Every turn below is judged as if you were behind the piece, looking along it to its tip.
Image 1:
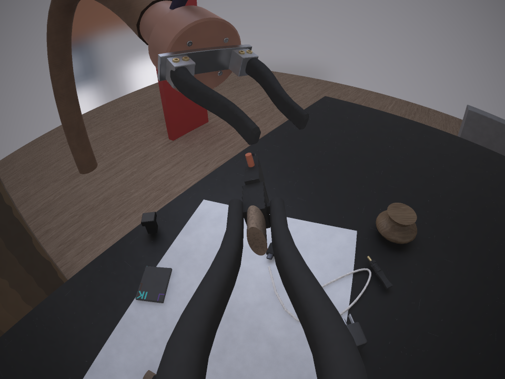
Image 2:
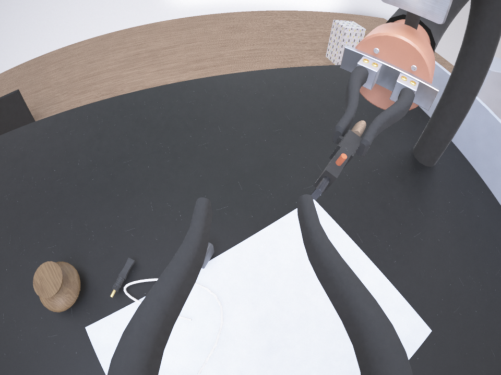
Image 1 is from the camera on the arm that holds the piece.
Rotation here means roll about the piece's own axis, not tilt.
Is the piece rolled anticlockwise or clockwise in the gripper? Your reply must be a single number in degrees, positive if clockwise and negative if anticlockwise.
-12.2
